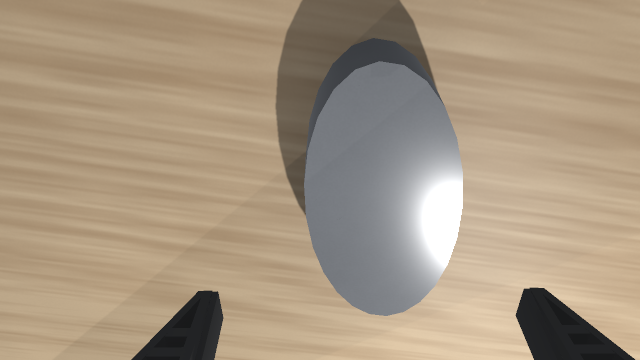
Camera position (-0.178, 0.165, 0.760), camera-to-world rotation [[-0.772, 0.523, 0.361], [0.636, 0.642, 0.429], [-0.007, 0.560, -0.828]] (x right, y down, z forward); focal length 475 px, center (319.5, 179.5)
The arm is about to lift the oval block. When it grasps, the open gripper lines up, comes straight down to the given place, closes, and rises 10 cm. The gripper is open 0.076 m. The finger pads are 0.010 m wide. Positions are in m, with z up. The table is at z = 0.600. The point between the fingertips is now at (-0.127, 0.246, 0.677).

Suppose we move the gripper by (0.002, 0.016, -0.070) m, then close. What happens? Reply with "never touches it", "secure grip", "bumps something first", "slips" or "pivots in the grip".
secure grip

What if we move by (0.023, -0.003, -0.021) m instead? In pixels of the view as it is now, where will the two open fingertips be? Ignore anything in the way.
(176, 277) and (423, 274)
